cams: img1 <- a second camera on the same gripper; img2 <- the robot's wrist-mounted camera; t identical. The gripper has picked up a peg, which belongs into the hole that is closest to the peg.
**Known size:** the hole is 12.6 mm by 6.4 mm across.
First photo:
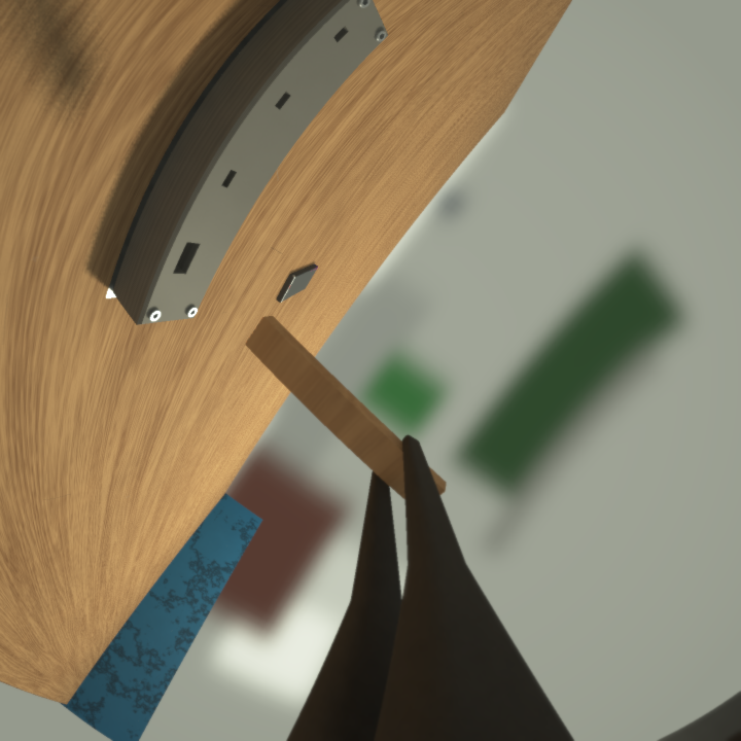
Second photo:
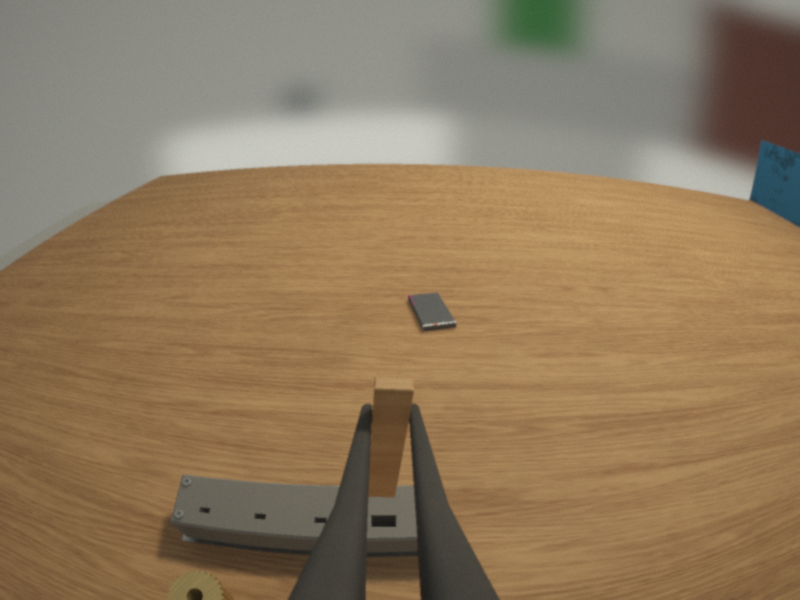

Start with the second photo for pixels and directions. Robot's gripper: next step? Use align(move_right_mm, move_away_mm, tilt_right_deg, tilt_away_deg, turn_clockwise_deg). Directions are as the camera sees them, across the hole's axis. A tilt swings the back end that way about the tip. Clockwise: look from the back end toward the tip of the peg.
align(0.1, 1.7, -4, -1, 0)
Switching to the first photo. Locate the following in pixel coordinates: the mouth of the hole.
(186, 258)
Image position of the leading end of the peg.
(257, 329)
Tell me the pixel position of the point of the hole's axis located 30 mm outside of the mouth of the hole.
(236, 306)
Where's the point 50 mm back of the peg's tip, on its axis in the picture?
(378, 448)
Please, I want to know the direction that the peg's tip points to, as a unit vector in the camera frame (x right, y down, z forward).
[-0.72, -0.69, 0.05]
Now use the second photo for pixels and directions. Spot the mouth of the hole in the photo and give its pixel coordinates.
(383, 521)
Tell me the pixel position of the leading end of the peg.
(381, 492)
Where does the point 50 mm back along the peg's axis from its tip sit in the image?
(389, 427)
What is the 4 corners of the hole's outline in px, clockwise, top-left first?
(370, 515), (395, 515), (396, 526), (370, 526)
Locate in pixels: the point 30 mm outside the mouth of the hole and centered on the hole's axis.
(382, 499)
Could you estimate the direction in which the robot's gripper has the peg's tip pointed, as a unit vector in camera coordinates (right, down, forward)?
[-0.08, 0.78, 0.62]
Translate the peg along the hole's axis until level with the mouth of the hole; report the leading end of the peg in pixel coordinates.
(383, 524)
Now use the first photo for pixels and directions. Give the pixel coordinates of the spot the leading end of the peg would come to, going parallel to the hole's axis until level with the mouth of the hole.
(183, 258)
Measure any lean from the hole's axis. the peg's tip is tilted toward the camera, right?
yes
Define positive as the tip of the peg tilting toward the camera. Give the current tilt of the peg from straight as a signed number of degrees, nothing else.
3
